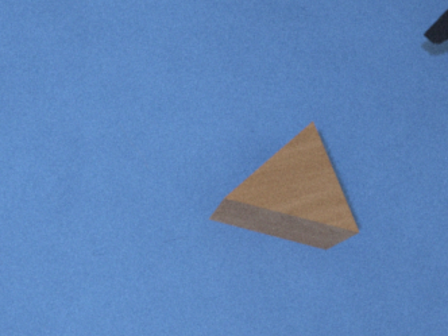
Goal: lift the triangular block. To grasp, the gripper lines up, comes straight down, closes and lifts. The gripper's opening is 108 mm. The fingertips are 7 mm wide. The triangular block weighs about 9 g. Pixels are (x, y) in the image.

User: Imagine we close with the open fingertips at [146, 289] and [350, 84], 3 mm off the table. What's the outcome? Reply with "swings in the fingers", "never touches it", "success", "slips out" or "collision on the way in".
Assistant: success
